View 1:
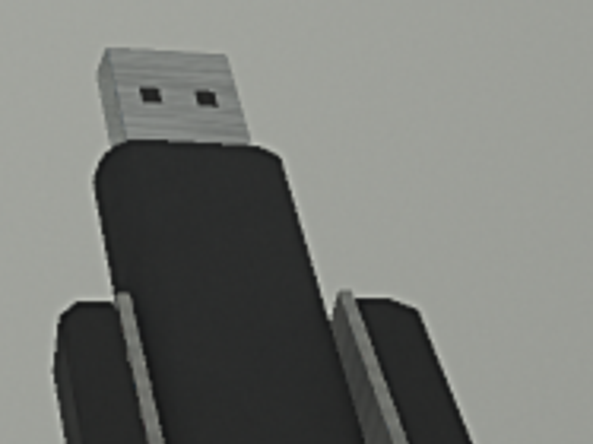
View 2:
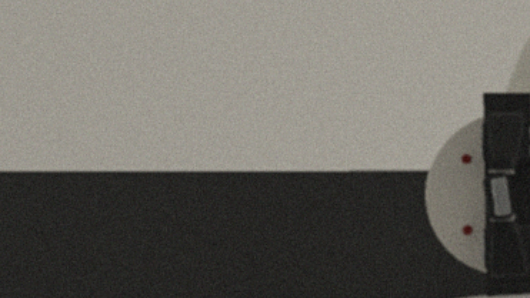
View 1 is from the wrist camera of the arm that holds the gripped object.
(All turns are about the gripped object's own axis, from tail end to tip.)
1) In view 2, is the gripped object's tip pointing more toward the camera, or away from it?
Toward

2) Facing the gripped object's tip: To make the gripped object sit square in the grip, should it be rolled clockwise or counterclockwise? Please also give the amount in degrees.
7.0 degrees clockwise

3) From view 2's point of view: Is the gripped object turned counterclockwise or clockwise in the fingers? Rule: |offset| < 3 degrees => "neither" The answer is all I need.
Counterclockwise

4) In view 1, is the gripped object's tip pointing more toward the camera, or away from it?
Away
